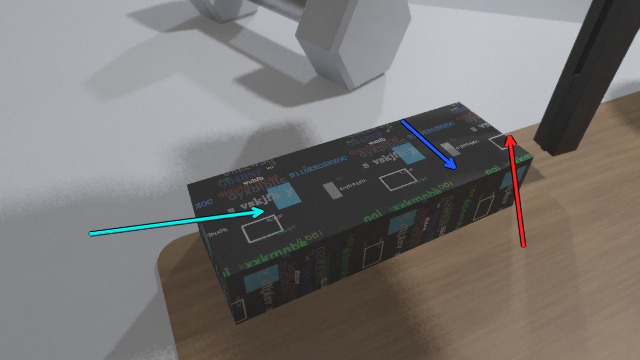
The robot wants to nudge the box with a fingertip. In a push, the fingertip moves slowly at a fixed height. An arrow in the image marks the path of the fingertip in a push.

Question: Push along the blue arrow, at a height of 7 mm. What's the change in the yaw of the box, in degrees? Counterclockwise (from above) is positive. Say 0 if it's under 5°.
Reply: -17
